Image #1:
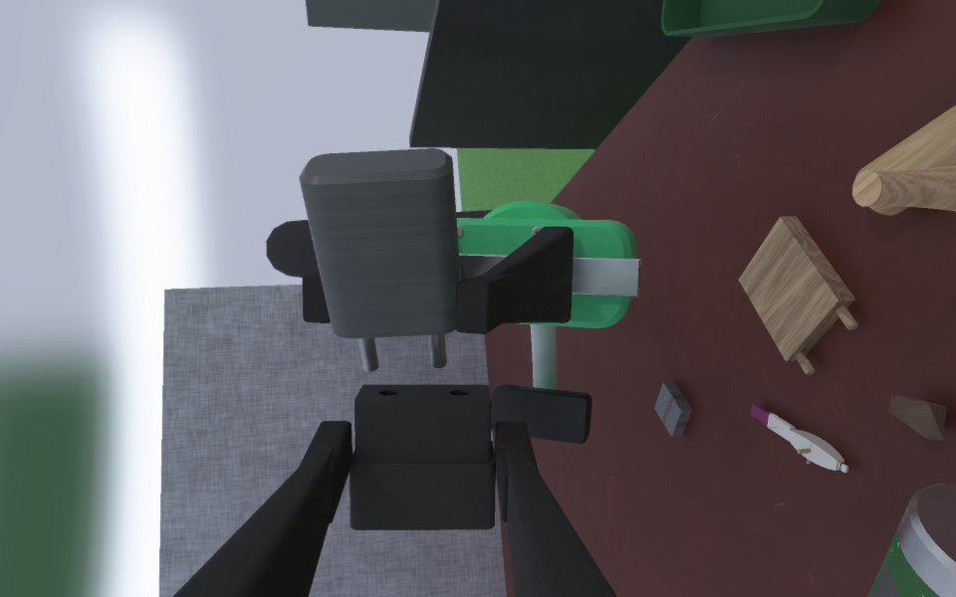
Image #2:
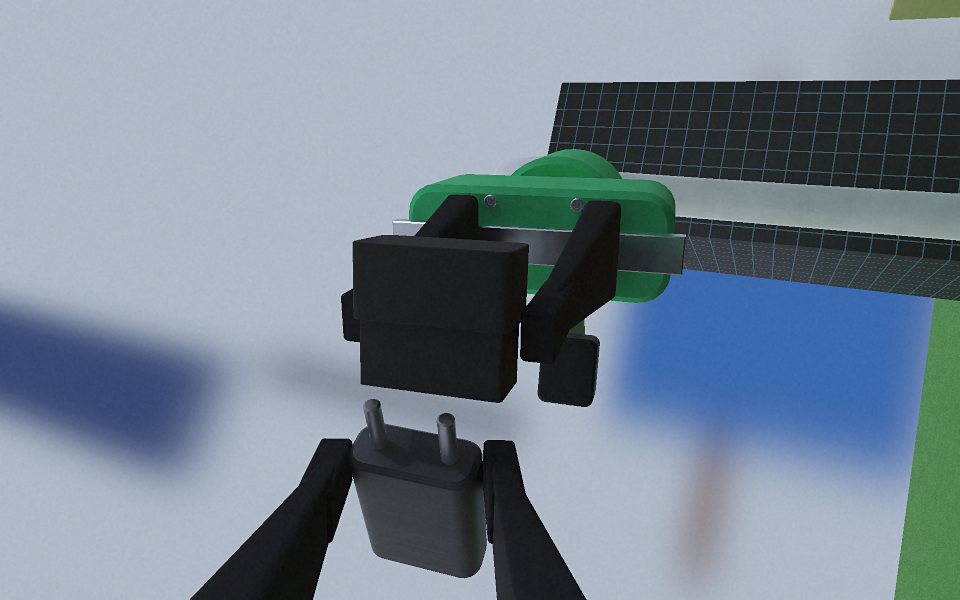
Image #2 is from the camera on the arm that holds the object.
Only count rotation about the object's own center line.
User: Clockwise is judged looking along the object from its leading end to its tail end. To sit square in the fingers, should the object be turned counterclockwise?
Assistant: Yes

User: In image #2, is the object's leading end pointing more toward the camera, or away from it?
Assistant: Toward

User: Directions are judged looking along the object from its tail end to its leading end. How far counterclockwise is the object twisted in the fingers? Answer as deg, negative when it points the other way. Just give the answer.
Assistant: +17
